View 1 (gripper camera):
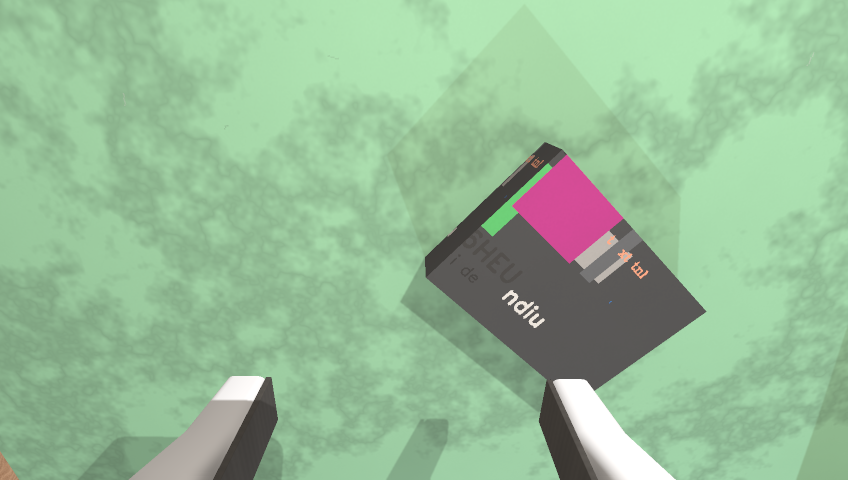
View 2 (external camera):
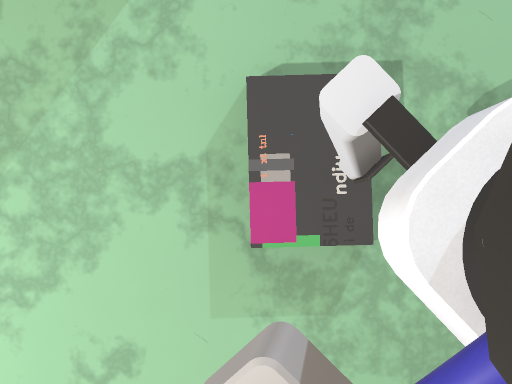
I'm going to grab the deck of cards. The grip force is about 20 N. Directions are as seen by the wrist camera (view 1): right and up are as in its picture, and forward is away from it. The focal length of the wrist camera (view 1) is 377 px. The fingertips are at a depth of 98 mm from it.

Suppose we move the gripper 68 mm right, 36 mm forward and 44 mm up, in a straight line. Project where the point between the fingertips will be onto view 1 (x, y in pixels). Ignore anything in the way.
(606, 231)

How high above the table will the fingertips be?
6 mm

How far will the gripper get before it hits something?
About 70 mm
